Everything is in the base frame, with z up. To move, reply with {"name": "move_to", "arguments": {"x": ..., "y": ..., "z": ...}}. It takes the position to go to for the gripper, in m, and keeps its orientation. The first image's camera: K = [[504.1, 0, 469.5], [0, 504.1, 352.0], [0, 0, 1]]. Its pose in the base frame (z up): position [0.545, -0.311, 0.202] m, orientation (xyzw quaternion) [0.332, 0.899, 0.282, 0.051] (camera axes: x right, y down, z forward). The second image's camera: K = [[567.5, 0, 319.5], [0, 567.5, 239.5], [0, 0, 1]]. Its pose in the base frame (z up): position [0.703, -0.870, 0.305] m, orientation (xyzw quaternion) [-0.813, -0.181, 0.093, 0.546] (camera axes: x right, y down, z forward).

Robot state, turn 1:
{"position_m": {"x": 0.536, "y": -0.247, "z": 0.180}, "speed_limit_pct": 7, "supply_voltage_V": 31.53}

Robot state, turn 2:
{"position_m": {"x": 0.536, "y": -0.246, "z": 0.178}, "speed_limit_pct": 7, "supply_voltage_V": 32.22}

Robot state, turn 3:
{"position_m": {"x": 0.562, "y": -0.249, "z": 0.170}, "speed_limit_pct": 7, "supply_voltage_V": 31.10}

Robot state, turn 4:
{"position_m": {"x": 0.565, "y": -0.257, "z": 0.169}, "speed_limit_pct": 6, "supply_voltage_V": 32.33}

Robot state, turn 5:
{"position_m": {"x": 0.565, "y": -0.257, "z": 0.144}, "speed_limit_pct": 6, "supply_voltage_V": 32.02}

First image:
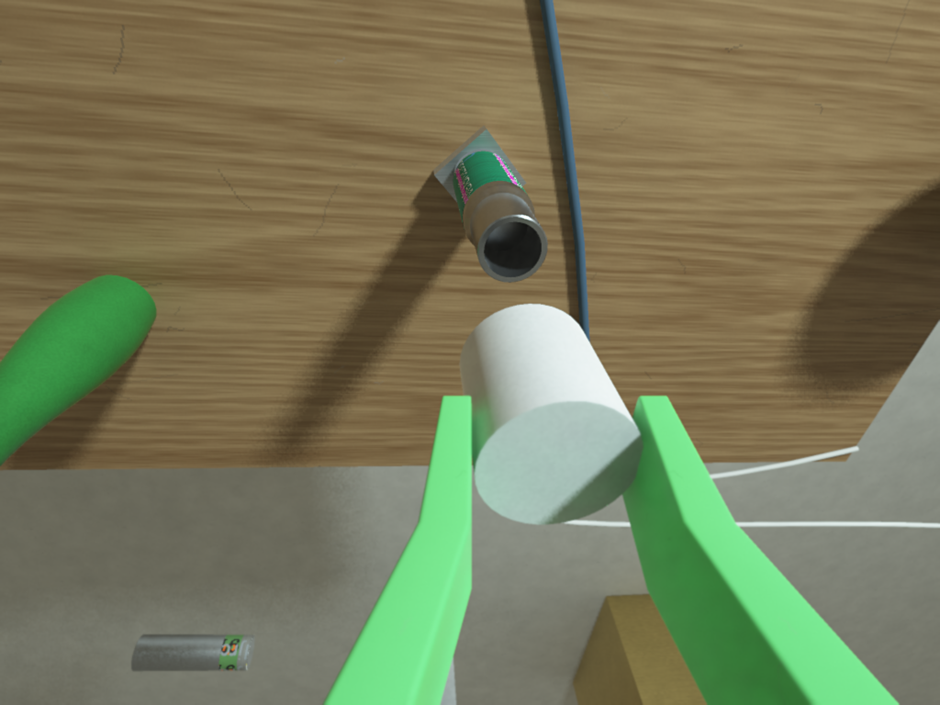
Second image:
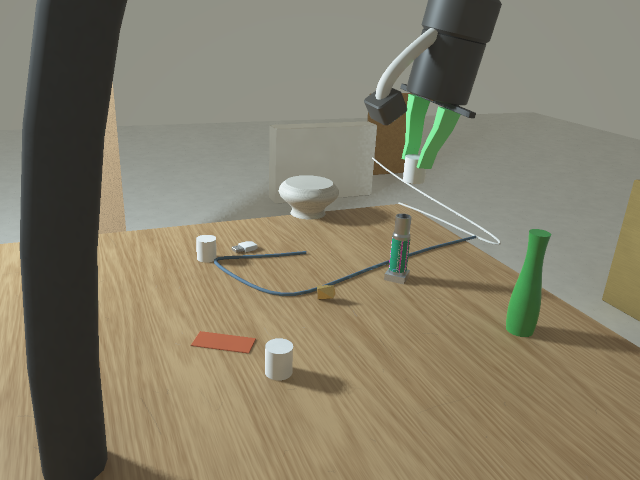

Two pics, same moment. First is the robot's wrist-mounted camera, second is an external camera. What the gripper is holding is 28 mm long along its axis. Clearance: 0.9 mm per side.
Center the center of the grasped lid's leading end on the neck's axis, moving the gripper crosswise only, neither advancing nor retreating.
{"name": "move_to", "arguments": {"x": 0.558, "y": -0.257, "z": 0.144}}
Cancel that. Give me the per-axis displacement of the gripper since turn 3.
{"x": 0.003, "y": -0.008, "z": -0.026}
